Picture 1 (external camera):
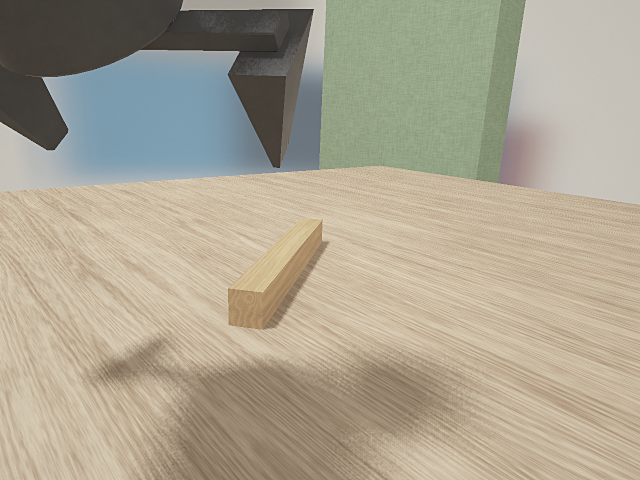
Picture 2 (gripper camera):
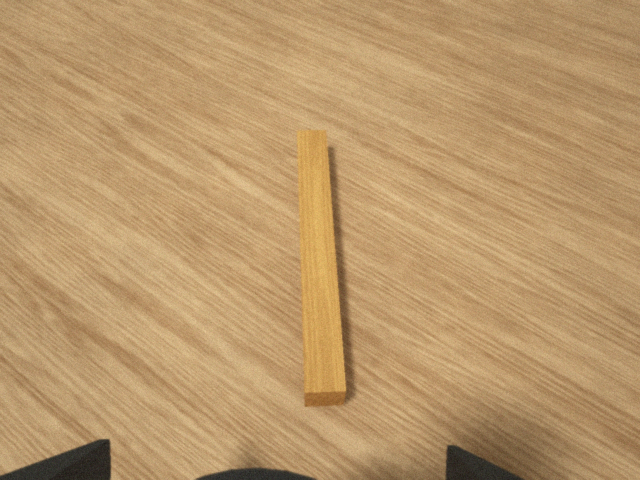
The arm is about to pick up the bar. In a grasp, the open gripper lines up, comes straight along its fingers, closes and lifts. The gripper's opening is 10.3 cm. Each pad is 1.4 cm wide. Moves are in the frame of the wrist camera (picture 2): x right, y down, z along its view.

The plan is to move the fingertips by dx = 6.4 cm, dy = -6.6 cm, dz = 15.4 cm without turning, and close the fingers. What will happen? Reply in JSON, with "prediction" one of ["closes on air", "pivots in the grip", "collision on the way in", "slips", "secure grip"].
{"prediction": "collision on the way in"}
